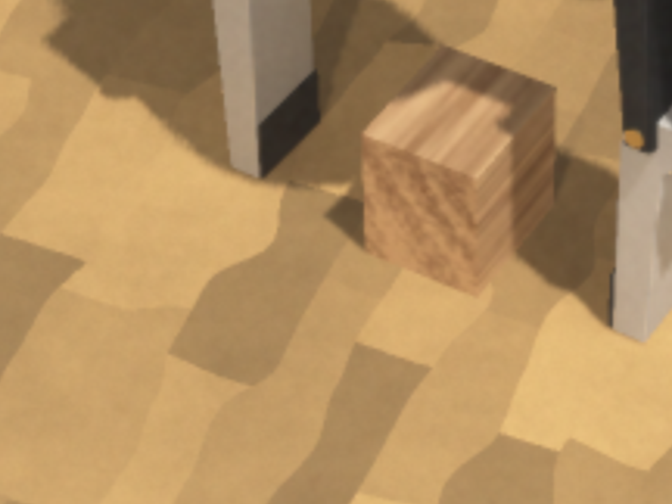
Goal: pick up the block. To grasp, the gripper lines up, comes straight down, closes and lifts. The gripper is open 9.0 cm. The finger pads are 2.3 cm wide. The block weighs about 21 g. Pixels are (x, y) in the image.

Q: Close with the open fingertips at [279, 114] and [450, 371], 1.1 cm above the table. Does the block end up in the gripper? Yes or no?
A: No
